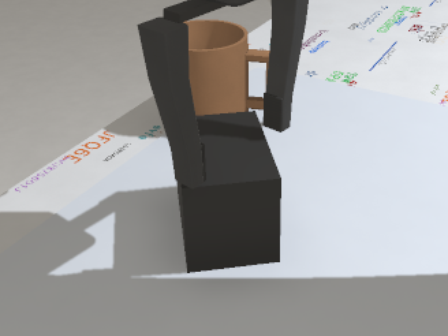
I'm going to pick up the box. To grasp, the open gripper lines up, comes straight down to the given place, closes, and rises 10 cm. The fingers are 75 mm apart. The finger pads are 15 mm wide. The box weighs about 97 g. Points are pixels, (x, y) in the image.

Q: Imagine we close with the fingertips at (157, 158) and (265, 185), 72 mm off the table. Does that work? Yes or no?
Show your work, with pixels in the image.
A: Way in: clear.
Between the pads: nothing. They close 5 mm short of it.
Answer: No
